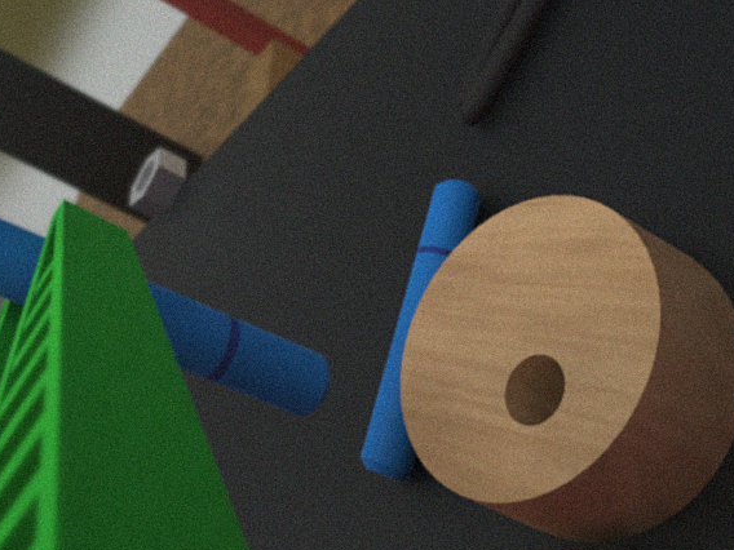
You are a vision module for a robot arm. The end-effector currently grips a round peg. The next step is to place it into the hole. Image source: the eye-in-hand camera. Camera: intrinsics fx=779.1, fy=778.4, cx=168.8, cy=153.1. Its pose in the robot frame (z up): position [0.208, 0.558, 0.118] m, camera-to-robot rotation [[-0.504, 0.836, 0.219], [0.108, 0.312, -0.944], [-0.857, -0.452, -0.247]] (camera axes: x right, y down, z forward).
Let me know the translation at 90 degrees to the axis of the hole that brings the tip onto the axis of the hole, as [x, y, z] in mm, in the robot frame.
[-19.8, 8.8, 0.0]

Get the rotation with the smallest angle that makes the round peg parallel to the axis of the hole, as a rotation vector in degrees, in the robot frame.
[-1, -3, 0]

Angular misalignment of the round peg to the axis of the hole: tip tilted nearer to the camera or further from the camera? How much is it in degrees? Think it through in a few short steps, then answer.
Tip at [318, 388]
50 mm back along its center line: [49, 277]
If it were straight, that would be at [56, 266]
The difference has a component of 1.7 px further from the camera
At about 1.27 px/mm, that's 1.7 / 1.27 = 1.3 mm
Its tail end leans asin(1.3 / 50) = 1° that way, so its tip points nearer to the camera
Answer: 1 deg nearer

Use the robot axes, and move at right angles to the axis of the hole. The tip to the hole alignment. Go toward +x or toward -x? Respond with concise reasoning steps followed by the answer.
Move toward the bottom of the picture ≈ -15.4 mm, along [0.94, 0.35, 0.00]
Move further from the camera ≈ -15.2 mm, along [0.35, -0.94, 0.00]
x: -15.4 × 0.94 + -15.2 × 0.35 = -19.8 mm
Answer: -x

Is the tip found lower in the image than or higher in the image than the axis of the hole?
lower

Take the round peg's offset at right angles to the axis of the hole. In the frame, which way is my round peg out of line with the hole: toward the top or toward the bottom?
bottom

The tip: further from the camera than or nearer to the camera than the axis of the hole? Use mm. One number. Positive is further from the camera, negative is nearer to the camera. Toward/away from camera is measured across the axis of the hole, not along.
15.2

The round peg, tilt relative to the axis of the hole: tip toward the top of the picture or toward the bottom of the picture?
up

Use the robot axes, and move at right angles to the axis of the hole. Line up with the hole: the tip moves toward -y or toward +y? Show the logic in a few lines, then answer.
Move toward the bottom of the picture ≈ -15.4 mm, along [0.94, 0.35, 0.00]
Move further from the camera ≈ -15.2 mm, along [0.35, -0.94, 0.00]
y: -15.4 × 0.35 + -15.2 × -0.94 = 8.9 mm
Answer: +y
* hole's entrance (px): [533, 389]
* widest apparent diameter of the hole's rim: 74 px
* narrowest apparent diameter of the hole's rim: 57 px
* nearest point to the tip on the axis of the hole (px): [404, 323]
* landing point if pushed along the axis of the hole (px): [439, 444]
